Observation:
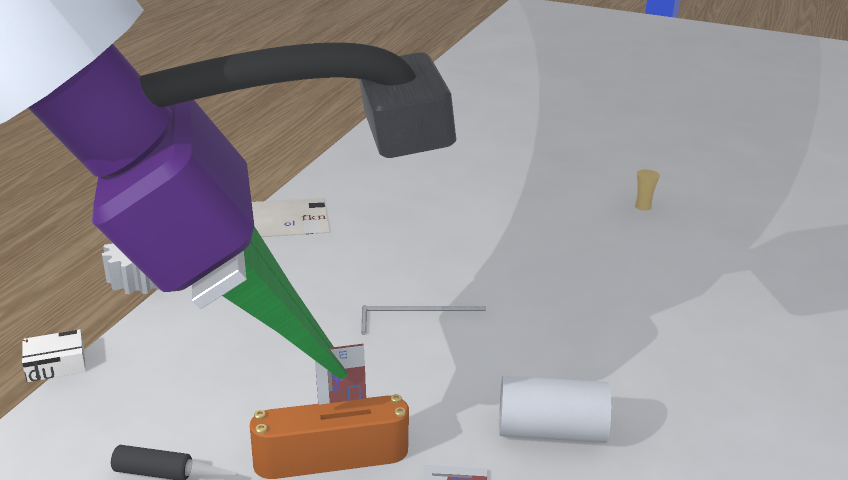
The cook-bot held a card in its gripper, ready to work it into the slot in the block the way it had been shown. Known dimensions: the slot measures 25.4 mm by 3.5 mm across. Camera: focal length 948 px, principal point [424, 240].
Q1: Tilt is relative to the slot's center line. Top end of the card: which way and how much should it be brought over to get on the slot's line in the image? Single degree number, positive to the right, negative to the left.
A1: 2°
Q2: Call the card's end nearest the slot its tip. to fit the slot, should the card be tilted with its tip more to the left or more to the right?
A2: left
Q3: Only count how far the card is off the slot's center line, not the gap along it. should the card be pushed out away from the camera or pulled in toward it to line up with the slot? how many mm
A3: pulled in toward the camera, 1.7 mm
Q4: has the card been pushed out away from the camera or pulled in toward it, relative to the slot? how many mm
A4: pushed out away from the camera, 1.7 mm
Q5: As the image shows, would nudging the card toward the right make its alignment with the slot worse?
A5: No
